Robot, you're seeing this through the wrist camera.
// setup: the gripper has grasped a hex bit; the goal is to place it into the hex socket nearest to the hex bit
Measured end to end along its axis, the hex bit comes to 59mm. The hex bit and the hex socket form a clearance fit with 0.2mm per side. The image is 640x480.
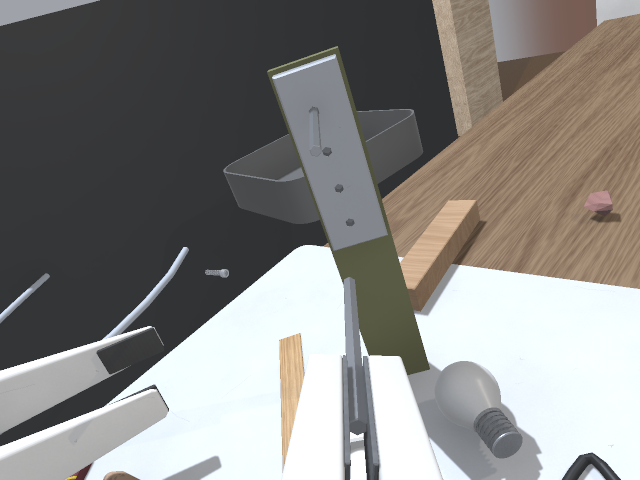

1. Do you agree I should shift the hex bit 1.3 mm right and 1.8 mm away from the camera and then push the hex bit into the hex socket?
Not yet. That move goes the wrong way. Tilt the hex bit's tail end 8 deg away from the camera, pivoting on its tip. Roll it 19 deg counterclockwise, as seen from its tail end. Shift the hex bit 1.3 mm right and 1.8 mm toward the camera. Then guide it straight in.
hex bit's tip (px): (349, 282)
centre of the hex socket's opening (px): (339, 188)
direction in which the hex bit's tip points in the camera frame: [0.03, -0.32, 0.95]
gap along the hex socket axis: 70.8 mm
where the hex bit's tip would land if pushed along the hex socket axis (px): (336, 193)
